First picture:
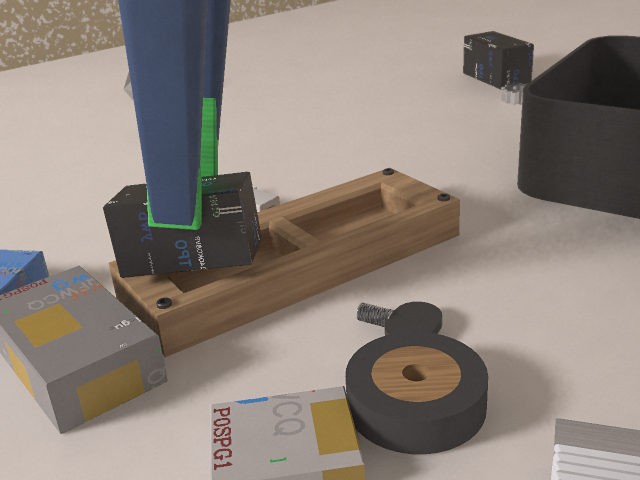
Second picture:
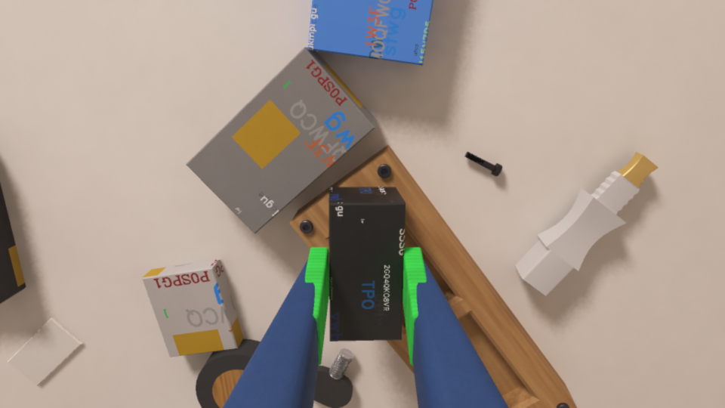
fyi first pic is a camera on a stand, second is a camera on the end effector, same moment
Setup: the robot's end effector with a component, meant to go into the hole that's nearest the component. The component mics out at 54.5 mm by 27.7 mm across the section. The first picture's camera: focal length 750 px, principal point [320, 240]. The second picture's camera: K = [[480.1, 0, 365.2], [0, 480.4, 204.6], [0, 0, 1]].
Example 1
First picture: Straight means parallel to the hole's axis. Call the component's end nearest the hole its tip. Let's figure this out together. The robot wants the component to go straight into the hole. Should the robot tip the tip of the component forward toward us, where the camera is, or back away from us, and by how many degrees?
Back away from us, 8.2 degrees.

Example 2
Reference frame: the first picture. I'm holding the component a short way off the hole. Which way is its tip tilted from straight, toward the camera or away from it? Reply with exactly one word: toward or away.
toward

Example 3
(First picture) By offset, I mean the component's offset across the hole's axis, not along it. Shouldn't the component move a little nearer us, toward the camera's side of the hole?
No

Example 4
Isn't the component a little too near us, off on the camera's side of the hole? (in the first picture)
Yes

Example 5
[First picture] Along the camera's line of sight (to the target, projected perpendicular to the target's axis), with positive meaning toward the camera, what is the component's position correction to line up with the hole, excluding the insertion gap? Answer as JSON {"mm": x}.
{"mm": -10.8}

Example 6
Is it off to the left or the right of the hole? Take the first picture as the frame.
left

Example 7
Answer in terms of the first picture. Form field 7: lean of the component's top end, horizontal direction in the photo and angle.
Left, 2.7°

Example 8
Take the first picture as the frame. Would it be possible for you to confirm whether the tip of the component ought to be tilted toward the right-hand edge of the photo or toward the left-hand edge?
It ought to be tilted toward the left-hand edge.

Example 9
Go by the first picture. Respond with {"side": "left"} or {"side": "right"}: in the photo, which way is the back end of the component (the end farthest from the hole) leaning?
{"side": "left"}

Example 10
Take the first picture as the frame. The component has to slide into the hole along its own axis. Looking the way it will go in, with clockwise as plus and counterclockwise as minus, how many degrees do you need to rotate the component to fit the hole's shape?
-37.6°

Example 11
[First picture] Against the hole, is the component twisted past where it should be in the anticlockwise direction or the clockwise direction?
clockwise
